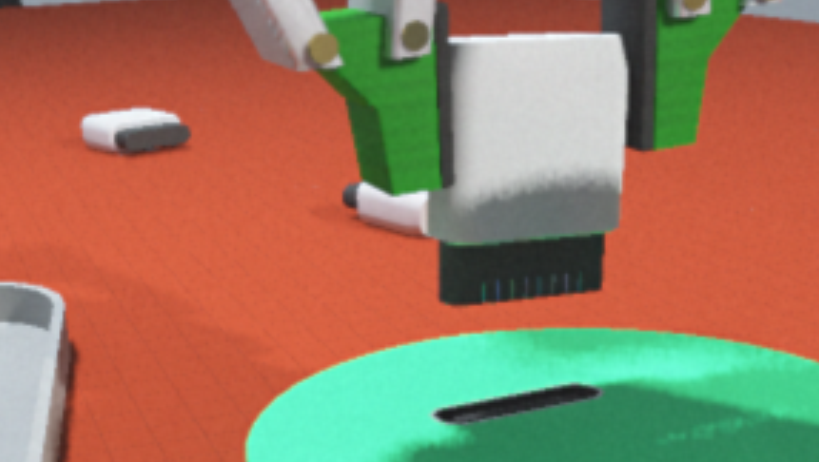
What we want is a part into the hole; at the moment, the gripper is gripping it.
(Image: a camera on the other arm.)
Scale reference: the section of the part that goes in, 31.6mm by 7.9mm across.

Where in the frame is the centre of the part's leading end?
[521, 294]
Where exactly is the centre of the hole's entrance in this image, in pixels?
[517, 403]
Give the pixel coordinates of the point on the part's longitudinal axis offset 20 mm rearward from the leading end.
[524, 181]
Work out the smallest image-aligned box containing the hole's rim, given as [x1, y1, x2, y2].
[435, 384, 597, 423]
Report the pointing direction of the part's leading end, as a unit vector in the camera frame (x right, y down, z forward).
[0.02, 0.94, 0.34]
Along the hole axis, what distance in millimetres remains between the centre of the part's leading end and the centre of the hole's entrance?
18.8 mm
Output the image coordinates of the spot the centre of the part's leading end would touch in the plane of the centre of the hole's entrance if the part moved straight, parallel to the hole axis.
[520, 394]
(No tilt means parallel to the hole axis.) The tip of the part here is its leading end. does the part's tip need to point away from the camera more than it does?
yes
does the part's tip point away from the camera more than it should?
no
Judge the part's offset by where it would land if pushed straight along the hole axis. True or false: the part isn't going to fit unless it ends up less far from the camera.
True
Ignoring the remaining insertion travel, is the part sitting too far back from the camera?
Yes.
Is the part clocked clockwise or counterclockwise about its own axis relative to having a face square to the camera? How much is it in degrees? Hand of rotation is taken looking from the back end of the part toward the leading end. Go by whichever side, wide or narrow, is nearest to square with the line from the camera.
29° counterclockwise
